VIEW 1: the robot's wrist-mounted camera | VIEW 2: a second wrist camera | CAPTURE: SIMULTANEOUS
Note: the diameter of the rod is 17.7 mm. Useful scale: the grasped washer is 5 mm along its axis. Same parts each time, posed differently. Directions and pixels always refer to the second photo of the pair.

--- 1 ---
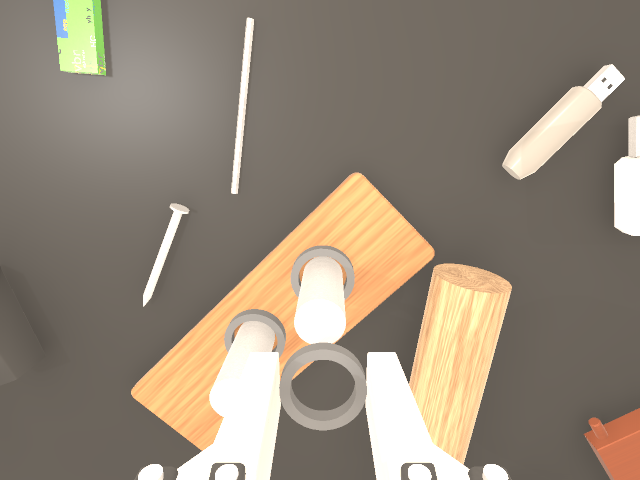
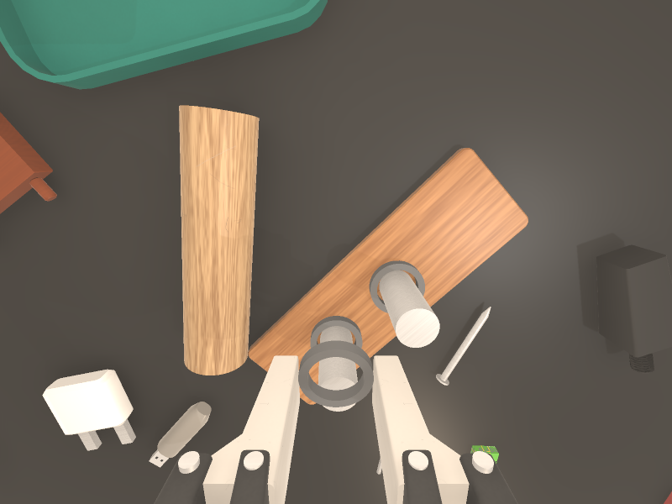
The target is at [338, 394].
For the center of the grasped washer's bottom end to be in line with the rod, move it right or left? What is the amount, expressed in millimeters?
Right, 0.6 mm
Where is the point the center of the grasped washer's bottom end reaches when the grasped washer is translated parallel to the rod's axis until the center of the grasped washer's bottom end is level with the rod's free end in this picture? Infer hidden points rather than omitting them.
[335, 358]

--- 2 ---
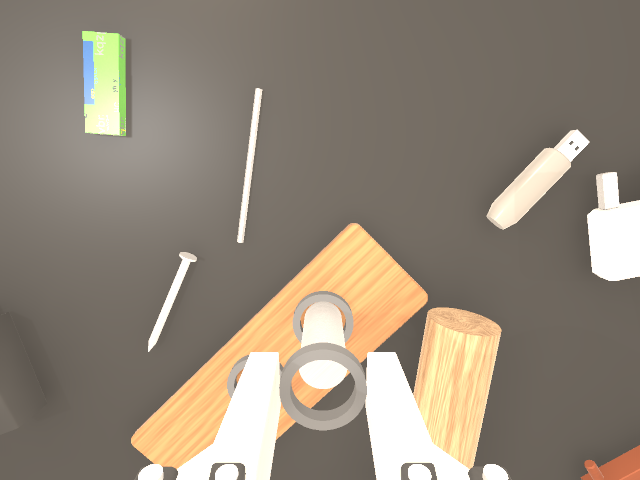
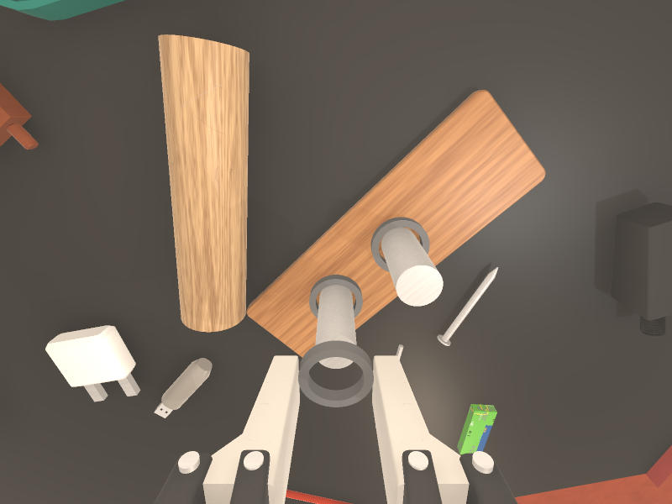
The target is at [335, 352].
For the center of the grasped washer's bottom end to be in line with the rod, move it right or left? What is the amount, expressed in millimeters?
0.0 mm
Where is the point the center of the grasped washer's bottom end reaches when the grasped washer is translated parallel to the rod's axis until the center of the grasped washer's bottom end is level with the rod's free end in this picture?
[335, 352]

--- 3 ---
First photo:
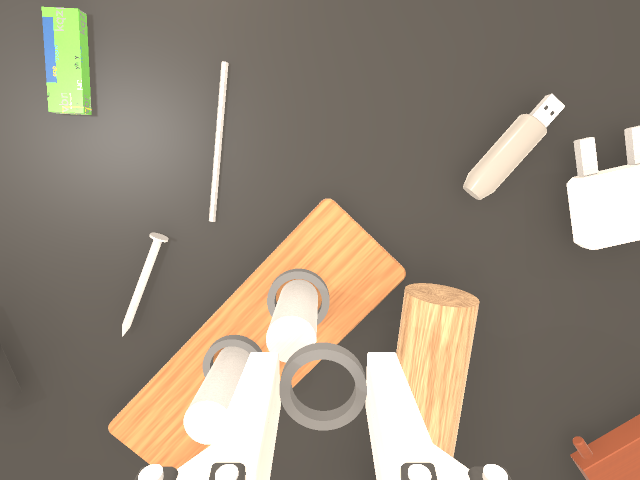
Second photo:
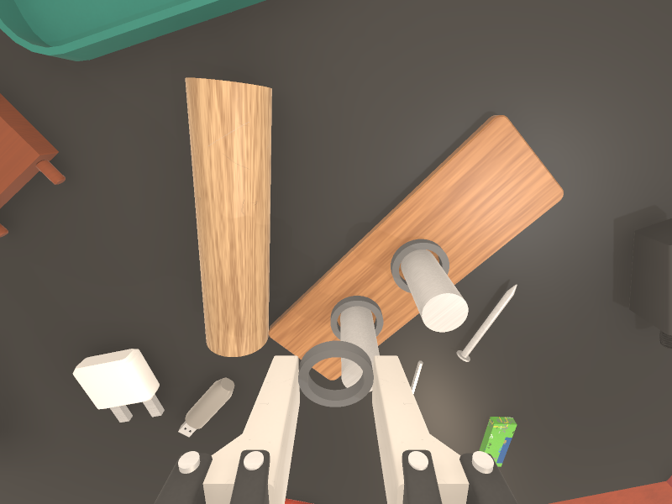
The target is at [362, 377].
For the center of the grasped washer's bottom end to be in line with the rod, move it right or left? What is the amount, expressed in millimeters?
Right, 10.5 mm
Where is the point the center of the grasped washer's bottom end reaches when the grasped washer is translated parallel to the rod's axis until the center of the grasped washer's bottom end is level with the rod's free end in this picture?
[335, 356]

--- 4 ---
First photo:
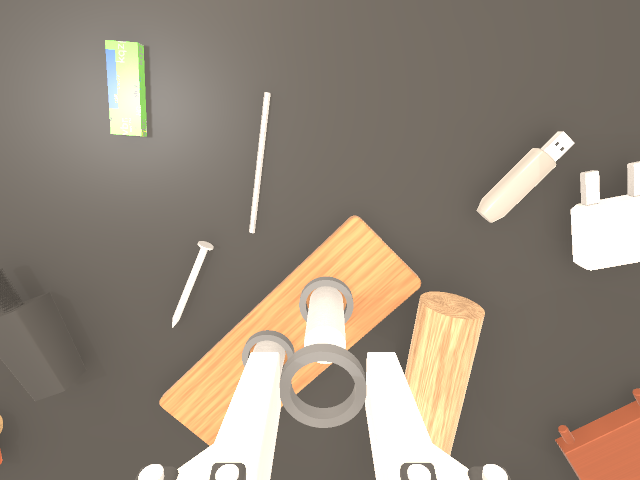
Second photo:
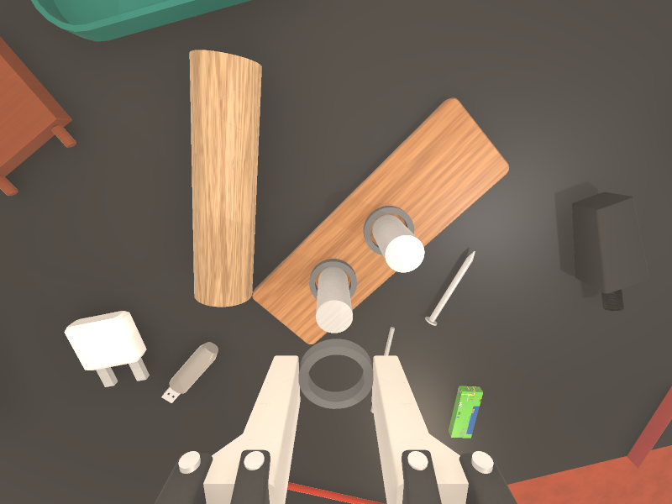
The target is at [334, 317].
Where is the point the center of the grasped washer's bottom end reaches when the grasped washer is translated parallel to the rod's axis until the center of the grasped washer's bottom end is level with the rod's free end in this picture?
[334, 326]

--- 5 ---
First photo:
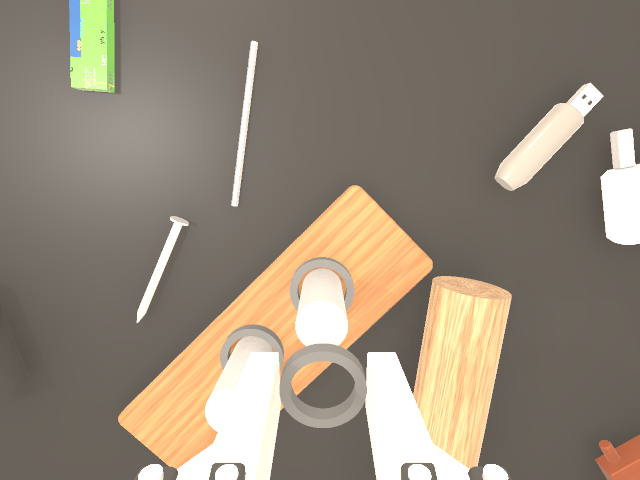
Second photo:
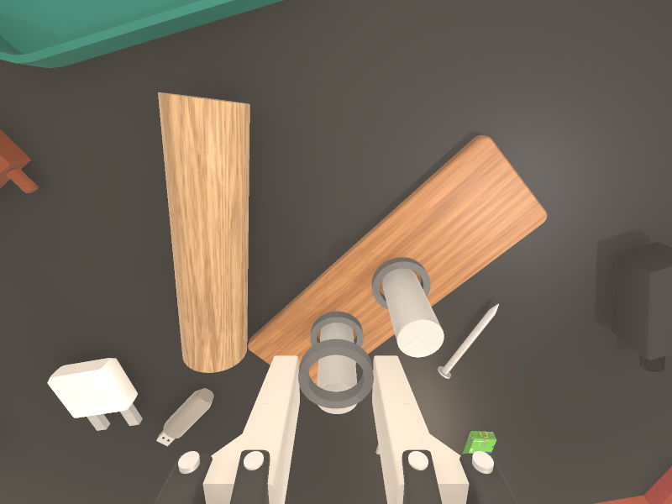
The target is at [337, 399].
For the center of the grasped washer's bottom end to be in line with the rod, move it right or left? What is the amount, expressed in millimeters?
Right, 0.4 mm
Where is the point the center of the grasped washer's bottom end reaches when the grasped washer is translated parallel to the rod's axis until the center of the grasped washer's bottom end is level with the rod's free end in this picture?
[336, 365]
